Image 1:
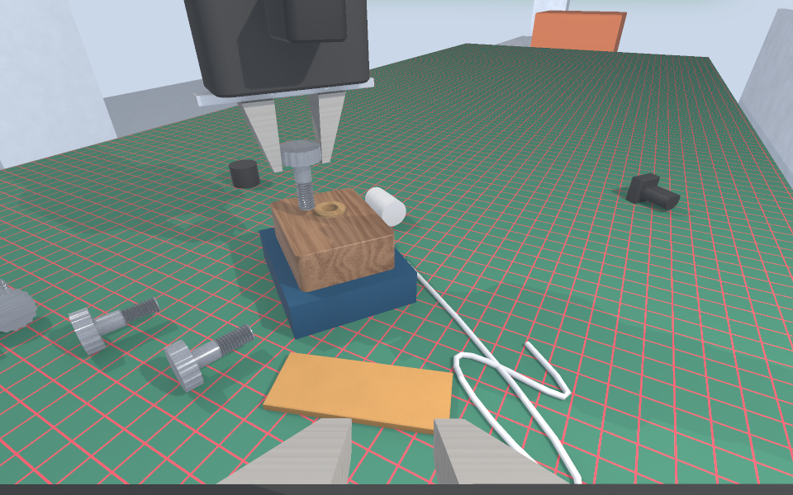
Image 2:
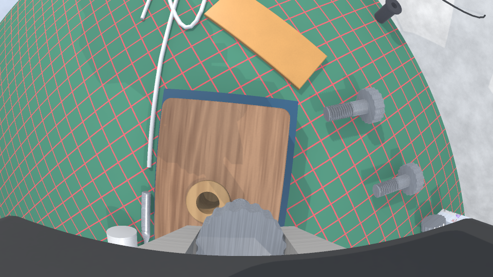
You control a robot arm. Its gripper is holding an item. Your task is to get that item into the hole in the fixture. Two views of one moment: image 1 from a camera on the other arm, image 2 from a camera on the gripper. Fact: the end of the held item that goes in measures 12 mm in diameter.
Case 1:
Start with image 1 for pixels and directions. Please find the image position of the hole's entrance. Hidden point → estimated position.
x=329, y=207
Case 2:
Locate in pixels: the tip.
x=307, y=207
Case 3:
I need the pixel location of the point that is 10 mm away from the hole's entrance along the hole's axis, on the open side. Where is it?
x=328, y=195
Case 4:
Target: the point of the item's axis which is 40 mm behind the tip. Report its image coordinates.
x=300, y=154
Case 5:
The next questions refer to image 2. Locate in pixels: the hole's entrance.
x=207, y=203
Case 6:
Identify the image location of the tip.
x=240, y=209
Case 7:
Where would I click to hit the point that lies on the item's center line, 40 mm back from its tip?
x=240, y=243
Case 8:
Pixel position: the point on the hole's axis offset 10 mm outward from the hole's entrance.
x=204, y=208
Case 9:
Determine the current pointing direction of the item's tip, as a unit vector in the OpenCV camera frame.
[-0.02, 0.00, 1.00]
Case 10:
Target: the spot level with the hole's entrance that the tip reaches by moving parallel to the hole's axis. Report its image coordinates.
x=240, y=206
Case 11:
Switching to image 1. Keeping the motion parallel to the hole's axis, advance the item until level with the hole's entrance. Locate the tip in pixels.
x=307, y=212
